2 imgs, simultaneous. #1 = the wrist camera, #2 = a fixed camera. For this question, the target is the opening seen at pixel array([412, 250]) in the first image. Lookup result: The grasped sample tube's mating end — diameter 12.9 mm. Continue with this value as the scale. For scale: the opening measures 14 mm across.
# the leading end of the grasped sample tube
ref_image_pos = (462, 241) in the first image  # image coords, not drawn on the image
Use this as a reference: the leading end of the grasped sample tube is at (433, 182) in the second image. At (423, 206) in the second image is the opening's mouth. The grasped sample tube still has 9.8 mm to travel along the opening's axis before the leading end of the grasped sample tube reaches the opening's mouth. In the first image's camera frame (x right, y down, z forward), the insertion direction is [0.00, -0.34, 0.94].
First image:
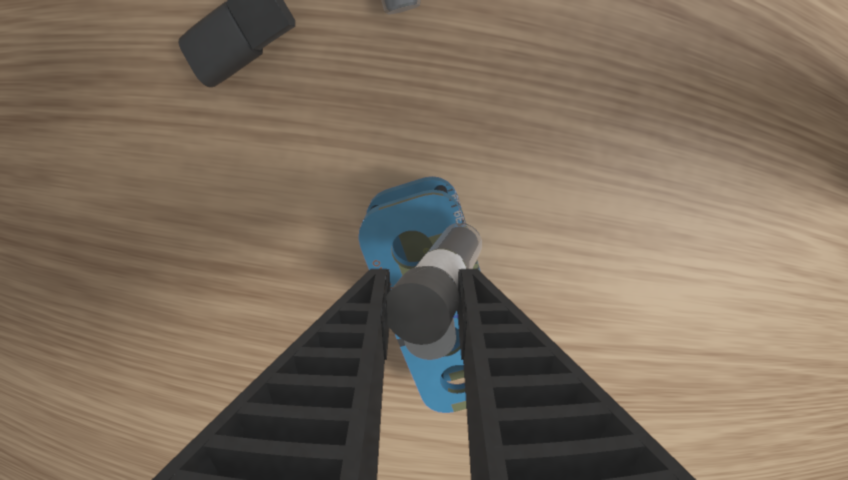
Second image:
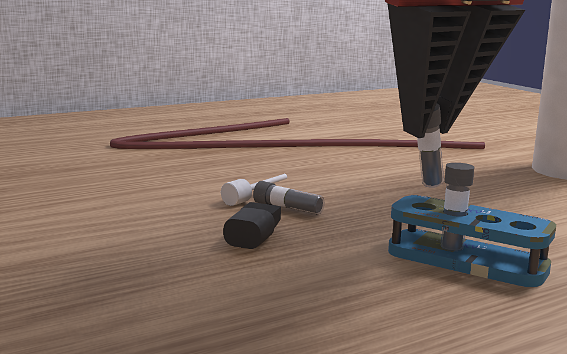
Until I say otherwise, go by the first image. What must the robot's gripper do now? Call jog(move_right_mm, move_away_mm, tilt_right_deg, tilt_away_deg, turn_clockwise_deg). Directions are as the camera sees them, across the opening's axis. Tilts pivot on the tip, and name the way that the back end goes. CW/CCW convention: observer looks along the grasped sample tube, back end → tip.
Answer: jog(-16.2, 5.4, 17, 1, 0)
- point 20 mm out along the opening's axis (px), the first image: (410, 274)
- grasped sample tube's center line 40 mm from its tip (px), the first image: (426, 298)
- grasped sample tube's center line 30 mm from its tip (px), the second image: (428, 136)
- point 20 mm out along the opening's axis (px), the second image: (426, 172)
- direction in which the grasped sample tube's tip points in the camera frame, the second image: [0.18, 0.88, 0.45]
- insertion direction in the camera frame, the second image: [-0.03, 0.96, 0.27]
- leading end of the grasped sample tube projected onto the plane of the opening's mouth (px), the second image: (431, 198)
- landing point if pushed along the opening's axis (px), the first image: (460, 231)
